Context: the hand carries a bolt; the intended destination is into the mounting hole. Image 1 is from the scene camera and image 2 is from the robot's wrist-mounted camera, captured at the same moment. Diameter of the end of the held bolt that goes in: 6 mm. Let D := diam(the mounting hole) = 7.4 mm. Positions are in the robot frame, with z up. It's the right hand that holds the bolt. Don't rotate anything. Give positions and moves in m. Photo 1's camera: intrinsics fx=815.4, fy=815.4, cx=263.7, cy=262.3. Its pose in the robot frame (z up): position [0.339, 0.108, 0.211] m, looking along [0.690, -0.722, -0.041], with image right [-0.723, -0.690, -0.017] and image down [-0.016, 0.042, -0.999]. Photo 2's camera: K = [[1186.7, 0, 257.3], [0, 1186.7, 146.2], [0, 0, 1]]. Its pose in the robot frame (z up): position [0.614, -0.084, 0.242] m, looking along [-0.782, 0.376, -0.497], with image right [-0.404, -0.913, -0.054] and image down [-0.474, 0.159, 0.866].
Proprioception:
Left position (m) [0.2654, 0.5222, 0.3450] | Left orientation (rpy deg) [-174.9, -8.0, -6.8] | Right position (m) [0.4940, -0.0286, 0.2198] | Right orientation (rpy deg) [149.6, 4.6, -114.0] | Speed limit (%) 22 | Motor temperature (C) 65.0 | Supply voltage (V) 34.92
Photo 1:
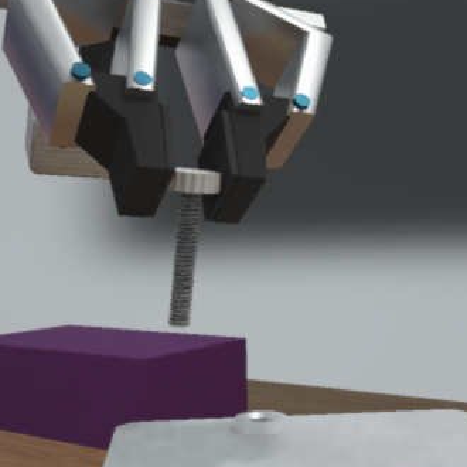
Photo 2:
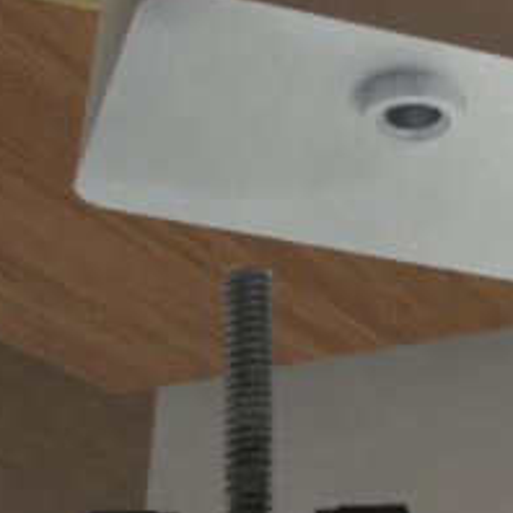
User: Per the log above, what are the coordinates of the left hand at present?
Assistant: [0.2654, 0.5222, 0.3450]
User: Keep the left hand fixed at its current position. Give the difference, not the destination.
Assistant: [0.0000, 0.0000, 0.0000]
